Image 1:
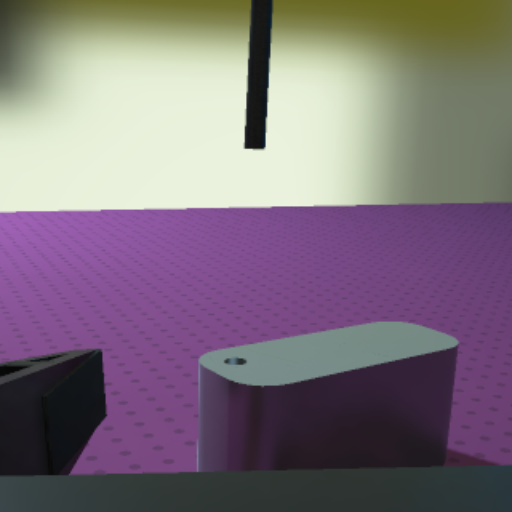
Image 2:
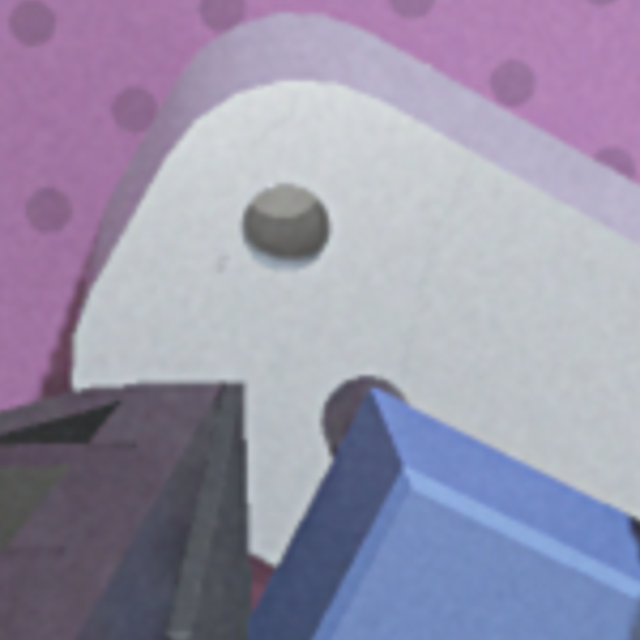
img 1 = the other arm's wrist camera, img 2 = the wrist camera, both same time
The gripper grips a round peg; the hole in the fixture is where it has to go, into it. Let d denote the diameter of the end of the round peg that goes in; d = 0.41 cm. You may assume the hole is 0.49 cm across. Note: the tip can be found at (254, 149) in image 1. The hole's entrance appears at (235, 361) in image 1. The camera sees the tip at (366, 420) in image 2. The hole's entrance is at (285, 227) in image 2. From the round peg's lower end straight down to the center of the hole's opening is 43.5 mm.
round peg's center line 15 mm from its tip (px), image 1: (258, 69)
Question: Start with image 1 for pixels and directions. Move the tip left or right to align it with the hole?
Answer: left
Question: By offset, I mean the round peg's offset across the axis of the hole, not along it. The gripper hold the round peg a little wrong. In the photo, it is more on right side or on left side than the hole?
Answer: Right side
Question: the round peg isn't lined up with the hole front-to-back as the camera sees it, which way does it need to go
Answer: forward, toward the camera
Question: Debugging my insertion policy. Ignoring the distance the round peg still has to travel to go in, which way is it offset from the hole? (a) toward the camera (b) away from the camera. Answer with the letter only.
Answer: b
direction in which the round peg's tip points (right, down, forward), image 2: [-0.10, -0.21, 0.97]
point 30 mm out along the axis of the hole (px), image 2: (292, 332)
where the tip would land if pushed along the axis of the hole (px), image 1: (248, 358)
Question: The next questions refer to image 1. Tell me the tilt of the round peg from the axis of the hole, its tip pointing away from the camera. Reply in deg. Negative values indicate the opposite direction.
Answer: -3
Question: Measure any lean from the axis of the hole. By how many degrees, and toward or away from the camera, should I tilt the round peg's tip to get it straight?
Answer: 3 degrees, away from the camera.
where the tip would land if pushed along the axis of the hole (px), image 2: (344, 254)
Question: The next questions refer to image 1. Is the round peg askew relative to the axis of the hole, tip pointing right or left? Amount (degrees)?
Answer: 1° left
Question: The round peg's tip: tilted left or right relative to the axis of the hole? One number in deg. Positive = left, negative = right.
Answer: +1
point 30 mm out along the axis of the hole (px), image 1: (239, 218)
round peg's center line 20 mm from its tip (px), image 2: (407, 522)
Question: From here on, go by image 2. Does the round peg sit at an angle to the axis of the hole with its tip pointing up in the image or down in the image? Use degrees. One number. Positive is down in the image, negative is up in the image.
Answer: 0
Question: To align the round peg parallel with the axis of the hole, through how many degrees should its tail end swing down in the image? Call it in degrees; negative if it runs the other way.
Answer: 0
